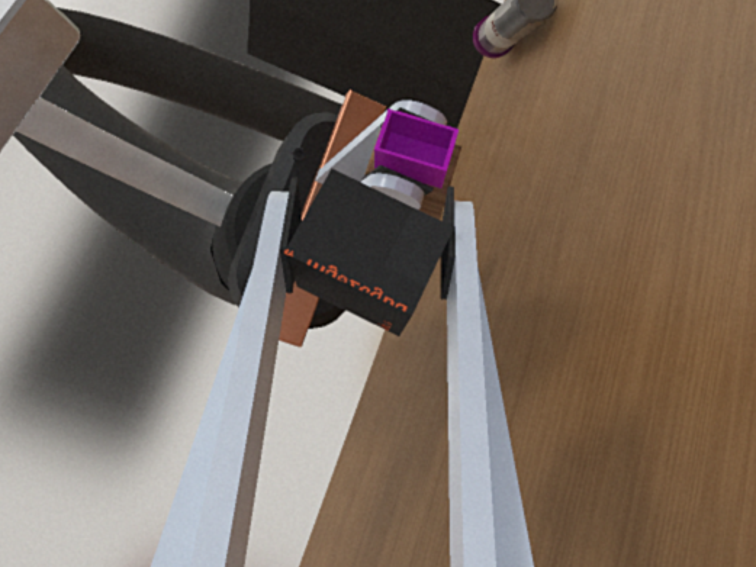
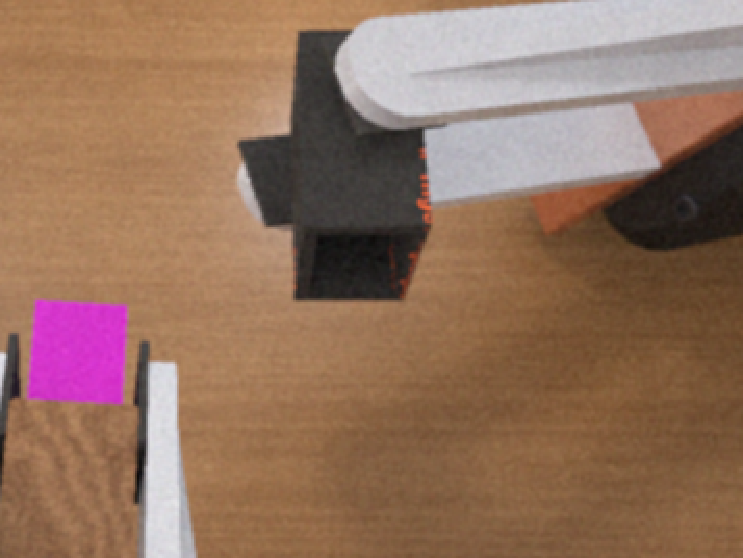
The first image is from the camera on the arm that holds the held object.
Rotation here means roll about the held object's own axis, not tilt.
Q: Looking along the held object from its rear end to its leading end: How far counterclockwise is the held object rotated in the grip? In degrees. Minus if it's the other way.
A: -23
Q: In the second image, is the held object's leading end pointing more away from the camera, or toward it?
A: Toward
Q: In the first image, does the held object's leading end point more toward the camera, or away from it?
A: Away
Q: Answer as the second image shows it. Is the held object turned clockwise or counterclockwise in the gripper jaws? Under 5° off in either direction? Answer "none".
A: Counterclockwise
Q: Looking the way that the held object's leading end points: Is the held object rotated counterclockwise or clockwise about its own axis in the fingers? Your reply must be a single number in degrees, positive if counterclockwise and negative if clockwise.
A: -23
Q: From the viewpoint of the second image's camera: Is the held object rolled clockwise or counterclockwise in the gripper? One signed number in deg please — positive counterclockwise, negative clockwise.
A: +23
